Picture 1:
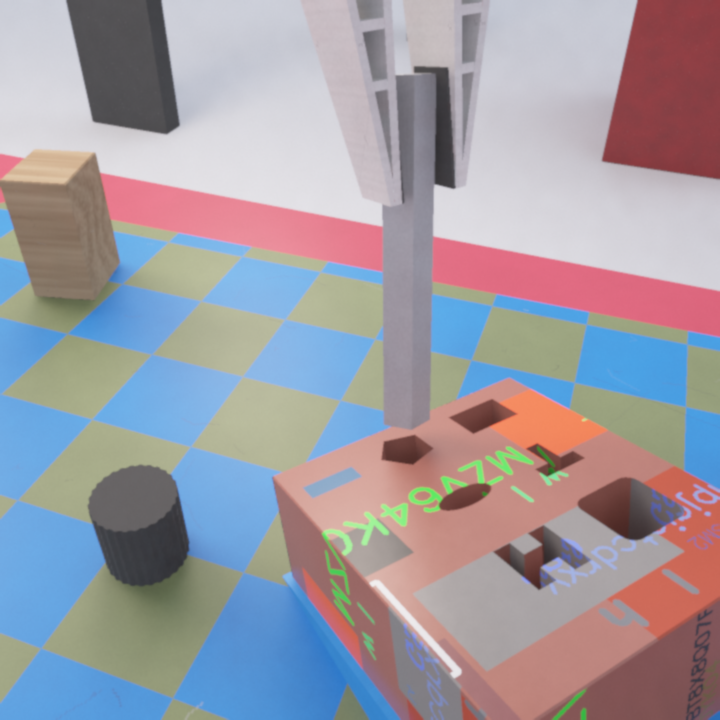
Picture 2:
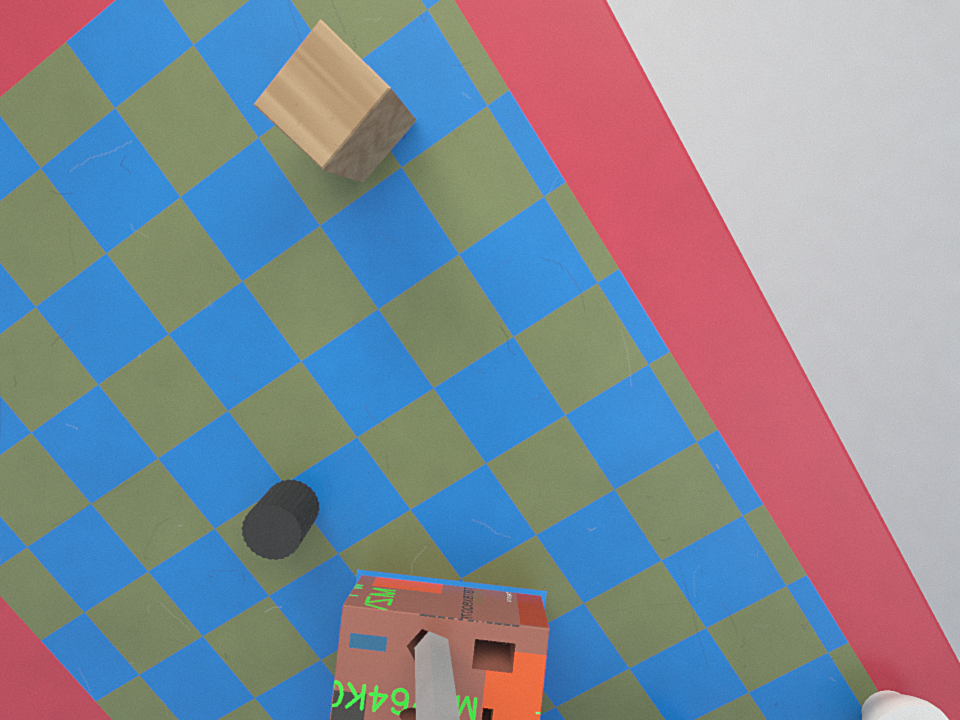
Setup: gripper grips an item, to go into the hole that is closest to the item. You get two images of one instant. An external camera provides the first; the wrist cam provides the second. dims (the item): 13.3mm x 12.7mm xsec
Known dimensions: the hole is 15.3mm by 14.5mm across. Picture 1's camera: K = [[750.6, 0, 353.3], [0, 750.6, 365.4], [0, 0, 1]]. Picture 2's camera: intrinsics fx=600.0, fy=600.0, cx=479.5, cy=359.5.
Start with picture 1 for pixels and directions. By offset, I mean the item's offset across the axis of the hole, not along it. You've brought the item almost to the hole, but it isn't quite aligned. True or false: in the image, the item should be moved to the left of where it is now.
True
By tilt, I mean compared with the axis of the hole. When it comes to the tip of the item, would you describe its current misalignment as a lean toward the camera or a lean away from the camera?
Toward
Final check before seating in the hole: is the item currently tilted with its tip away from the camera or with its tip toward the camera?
It is tilted with its tip 5° toward the camera.
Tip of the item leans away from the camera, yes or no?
No
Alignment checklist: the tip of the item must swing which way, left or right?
right
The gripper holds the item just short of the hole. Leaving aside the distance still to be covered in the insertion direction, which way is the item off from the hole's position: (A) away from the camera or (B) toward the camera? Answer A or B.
A
